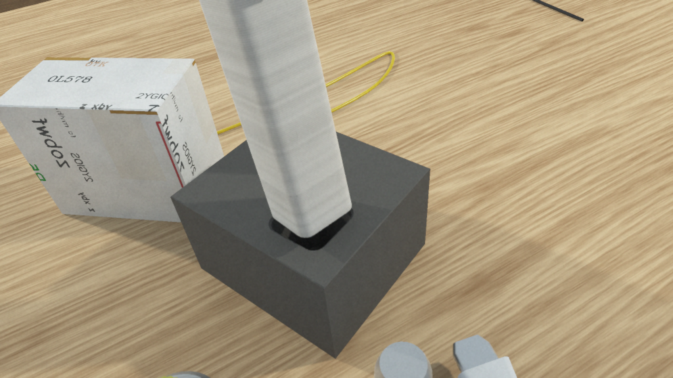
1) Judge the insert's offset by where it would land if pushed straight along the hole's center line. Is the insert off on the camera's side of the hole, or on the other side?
the camera's side
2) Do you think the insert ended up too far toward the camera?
Yes
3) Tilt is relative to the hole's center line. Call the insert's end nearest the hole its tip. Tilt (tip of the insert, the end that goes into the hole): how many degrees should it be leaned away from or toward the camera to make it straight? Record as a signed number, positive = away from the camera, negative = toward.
9°
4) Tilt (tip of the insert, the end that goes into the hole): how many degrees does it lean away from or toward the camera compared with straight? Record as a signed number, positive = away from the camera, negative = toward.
-9°
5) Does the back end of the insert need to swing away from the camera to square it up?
No
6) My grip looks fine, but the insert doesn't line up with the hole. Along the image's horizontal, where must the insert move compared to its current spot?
To the left of it.
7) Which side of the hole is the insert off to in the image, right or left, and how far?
Right, 0.8 mm
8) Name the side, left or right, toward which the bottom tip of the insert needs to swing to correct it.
left
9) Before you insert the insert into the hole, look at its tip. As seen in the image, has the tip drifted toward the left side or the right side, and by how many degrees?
The right side, 5 degrees
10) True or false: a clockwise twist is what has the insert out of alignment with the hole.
True
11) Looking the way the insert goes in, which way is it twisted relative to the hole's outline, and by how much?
Clockwise, 12°
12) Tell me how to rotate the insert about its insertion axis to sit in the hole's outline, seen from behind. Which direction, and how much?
Counterclockwise, 12 degrees
